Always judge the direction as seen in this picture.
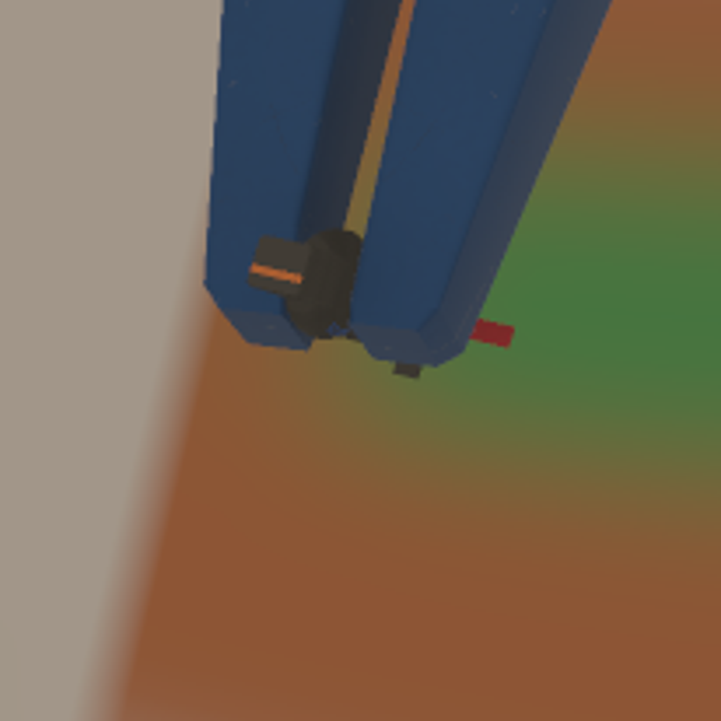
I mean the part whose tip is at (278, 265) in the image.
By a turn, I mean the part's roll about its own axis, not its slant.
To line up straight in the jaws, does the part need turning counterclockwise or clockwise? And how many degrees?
counterclockwise, 8 degrees
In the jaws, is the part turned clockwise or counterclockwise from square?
clockwise
